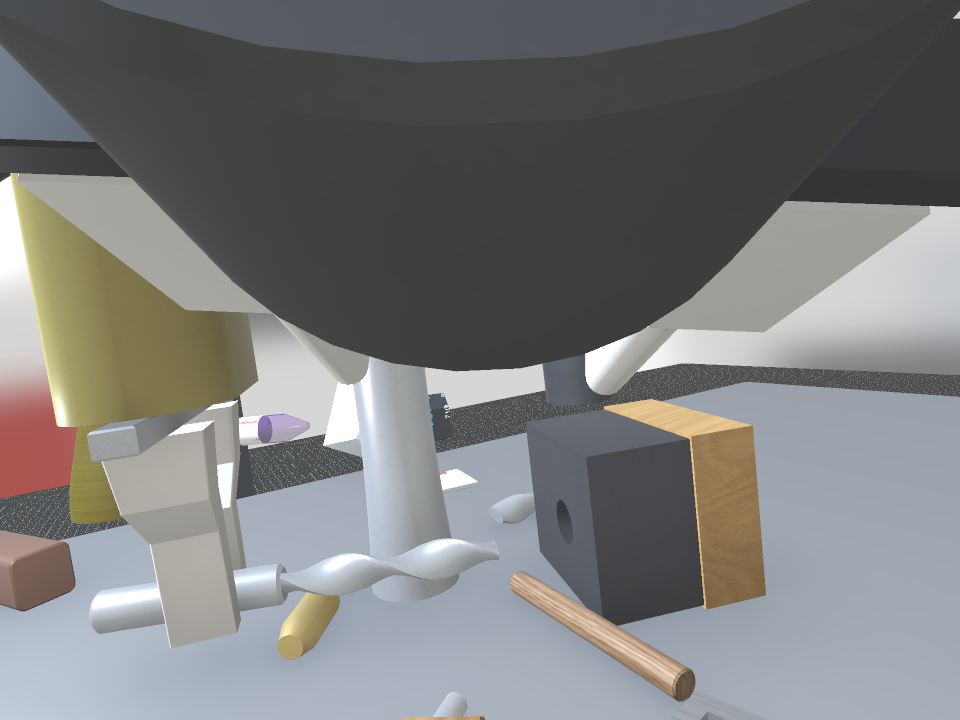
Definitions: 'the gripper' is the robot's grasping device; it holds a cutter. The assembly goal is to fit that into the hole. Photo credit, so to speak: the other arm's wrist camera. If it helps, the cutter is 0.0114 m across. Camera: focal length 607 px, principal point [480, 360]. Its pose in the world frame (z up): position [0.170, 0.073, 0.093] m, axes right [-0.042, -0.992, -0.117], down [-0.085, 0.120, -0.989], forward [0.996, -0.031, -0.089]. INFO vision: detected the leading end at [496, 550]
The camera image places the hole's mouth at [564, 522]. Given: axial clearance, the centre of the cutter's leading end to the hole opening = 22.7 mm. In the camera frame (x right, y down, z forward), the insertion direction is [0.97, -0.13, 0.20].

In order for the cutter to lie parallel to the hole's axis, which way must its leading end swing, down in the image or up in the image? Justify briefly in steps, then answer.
Leading end at [496, 550]
50 mm back along its center line: [327, 576]
If it were straight, that would be at [326, 584]
The difference has a component of 7.5 px up in the image
At about 3.65 px/mm, that's 7.5 / 3.65 = 2.1 mm
Its tail end leans asin(2.1 / 50) = 2° that way, so its leading end points down in the image
=> Up

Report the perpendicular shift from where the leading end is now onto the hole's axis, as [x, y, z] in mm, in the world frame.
[1.2, 0.2, 3.9]

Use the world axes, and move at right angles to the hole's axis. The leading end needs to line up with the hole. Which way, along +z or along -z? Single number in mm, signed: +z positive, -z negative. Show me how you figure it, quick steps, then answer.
Move down in the image ≈ -4.1 mm, along [-0.37, -0.06, -0.93]
Move farther from the camera ≈ -0.4 mm, along [0.91, 0.16, -0.38]
z: -4.1 × -0.93 + -0.4 × -0.38 = 4.0 mm
=> 4.0

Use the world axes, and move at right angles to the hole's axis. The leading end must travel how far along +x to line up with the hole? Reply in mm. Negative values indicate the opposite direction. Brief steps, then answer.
Move down in the image ≈ -4.1 mm, along [-0.37, -0.06, -0.93]
Move farther from the camera ≈ -0.4 mm, along [0.91, 0.16, -0.38]
x: -4.1 × -0.37 + -0.4 × 0.91 = 1.2 mm
=> 1.2

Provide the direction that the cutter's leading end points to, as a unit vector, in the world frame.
[0.09, -1.00, -0.01]

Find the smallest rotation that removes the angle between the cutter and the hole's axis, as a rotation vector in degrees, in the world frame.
[-1, 0, 5]

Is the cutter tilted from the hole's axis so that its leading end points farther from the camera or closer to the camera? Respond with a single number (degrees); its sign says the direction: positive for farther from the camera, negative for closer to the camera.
-4
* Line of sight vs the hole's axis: 73°
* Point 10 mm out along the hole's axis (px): [533, 528]
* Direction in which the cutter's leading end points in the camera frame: [0.99, -0.12, 0.12]
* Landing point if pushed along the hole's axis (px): [567, 535]
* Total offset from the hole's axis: 4.1 mm
